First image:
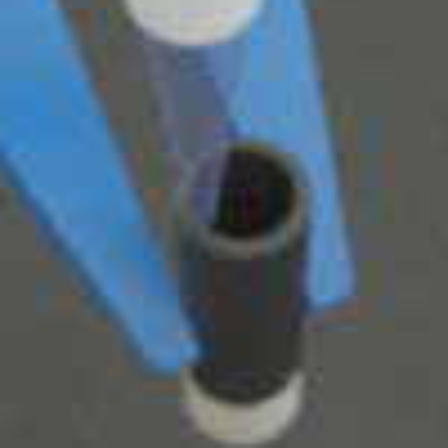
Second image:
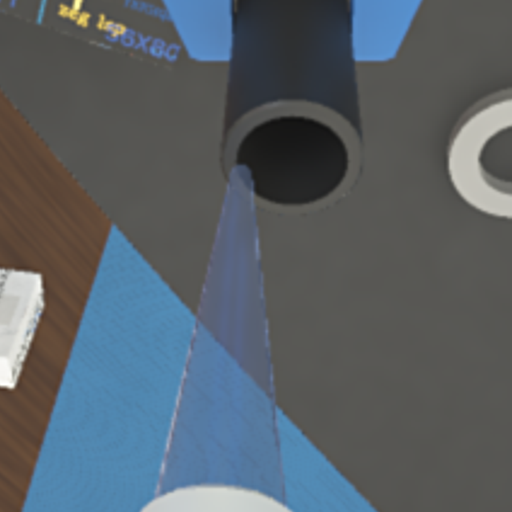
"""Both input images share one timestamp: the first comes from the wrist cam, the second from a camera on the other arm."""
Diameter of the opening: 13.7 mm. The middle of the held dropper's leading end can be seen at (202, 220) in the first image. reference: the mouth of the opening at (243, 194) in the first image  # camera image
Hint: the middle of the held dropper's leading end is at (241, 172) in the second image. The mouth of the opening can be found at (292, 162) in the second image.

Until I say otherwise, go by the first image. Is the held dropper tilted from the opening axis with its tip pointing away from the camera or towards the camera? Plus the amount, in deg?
0 degrees
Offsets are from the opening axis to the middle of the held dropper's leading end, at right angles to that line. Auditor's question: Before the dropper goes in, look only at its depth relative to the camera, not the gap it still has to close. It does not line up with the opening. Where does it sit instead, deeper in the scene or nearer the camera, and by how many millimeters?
Nearer the camera, 4 mm
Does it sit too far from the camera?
No.
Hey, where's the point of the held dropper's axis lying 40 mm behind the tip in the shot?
(195, 40)
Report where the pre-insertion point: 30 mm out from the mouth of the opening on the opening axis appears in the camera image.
(243, 63)
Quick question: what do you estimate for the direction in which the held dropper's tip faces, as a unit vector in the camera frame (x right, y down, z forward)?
[0.03, 0.68, 0.73]
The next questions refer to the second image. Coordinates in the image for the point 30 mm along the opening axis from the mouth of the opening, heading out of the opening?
(292, 350)
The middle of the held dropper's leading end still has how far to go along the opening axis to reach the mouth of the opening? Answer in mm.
0 mm
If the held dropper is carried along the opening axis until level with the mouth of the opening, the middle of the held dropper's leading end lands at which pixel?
(241, 171)
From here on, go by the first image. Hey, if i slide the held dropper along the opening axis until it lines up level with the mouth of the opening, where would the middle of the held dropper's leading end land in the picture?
(202, 220)
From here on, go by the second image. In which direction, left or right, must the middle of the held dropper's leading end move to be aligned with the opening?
right
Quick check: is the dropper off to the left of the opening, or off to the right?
It's off to the left.
